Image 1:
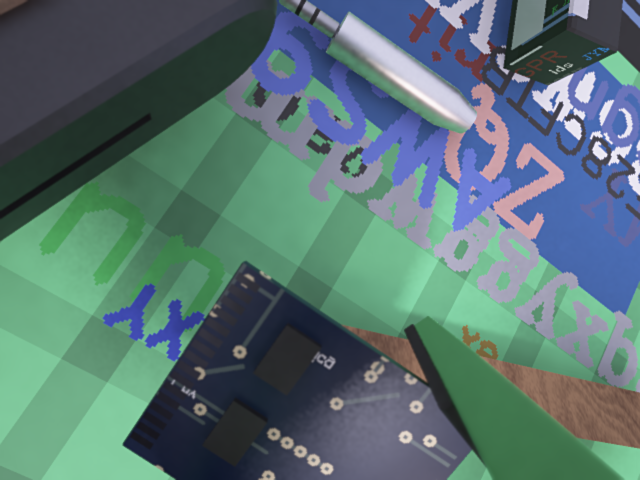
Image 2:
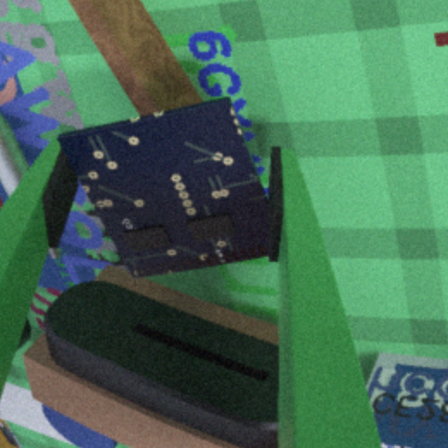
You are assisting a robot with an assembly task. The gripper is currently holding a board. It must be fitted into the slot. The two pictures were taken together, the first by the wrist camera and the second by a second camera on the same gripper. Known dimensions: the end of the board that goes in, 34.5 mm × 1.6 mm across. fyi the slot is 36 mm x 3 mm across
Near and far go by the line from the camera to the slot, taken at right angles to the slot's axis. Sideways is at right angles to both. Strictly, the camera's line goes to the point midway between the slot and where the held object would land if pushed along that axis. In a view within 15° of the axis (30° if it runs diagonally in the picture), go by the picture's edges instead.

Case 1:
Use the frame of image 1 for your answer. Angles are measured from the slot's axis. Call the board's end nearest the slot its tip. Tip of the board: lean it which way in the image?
Right
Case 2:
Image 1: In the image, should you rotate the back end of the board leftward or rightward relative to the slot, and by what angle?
Leftward, 13°
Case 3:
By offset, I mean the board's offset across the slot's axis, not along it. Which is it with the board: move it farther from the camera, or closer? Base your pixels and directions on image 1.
Move it closer to the camera, 2.3 mm.
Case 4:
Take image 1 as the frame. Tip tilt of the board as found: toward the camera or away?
As found, the tip is tilted 13° away from the camera.
